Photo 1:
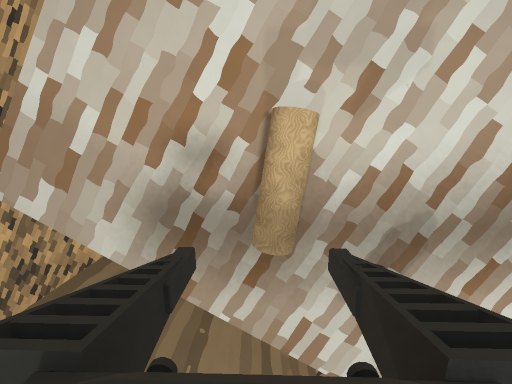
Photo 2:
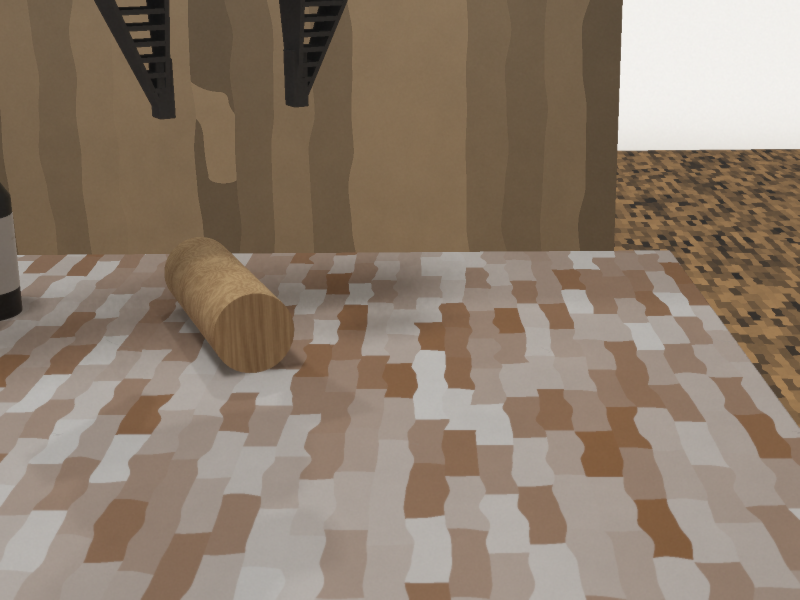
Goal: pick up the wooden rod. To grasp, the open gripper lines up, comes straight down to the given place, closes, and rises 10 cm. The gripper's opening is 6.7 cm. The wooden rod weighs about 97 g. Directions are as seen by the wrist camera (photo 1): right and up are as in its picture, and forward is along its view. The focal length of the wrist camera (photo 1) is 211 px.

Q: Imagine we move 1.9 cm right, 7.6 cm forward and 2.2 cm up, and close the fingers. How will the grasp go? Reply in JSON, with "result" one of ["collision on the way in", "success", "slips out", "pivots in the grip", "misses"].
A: {"result": "slips out"}

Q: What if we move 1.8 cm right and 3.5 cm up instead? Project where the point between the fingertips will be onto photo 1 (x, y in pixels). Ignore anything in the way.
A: (297, 188)
